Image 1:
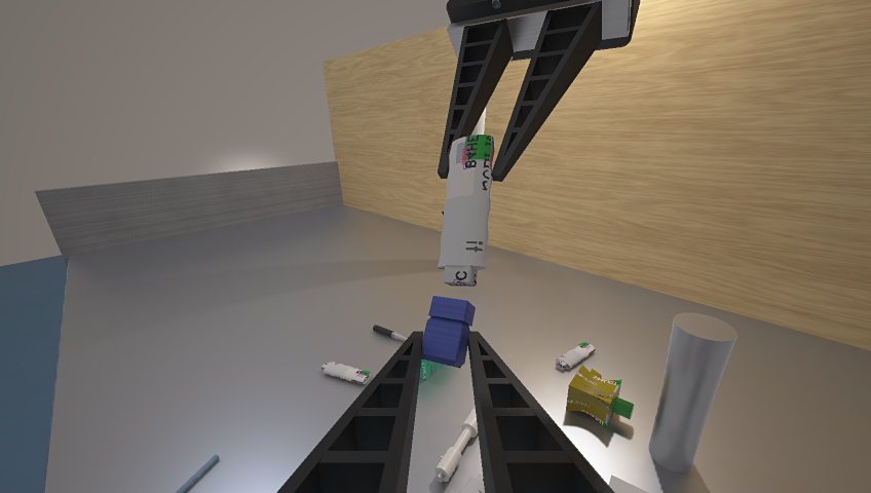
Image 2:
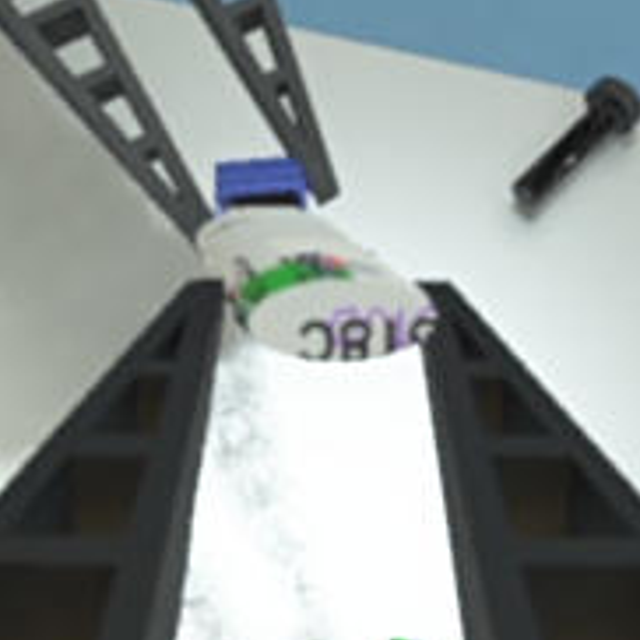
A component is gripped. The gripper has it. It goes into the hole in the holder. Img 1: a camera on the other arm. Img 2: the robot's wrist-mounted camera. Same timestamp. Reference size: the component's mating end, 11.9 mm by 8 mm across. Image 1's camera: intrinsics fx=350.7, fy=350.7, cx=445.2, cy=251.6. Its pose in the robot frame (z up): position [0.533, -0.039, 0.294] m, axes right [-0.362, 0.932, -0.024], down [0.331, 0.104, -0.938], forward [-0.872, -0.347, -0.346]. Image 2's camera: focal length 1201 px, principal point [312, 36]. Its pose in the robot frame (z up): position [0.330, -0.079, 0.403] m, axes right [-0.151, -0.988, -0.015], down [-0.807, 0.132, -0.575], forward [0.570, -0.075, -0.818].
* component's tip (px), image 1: [459, 284]
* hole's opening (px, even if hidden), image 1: [454, 301]
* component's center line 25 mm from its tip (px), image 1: [464, 225]
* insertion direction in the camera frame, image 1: [-0.22, 0.93, -0.31]
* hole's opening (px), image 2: [263, 218]
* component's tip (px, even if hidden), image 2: [262, 232]
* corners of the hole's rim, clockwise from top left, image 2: [222, 196], [299, 189], [303, 241], [226, 248]
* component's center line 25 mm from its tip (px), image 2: [285, 258]
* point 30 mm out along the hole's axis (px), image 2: [273, 272]
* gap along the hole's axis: 7.1 mm
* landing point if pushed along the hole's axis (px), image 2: [260, 221]
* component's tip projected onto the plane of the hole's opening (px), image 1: [456, 301]
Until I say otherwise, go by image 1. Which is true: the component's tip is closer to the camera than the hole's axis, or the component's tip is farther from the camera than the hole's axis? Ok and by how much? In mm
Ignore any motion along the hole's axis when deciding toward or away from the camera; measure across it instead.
0.1 mm farther
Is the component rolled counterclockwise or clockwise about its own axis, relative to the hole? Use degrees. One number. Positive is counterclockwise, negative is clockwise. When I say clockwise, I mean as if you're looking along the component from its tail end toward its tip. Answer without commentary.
-5
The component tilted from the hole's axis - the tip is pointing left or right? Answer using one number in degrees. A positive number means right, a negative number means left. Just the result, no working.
7
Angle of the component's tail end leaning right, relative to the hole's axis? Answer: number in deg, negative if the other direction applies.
-7
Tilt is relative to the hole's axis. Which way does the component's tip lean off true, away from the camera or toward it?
Away
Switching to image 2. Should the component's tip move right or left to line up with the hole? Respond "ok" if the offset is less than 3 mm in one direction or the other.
ok
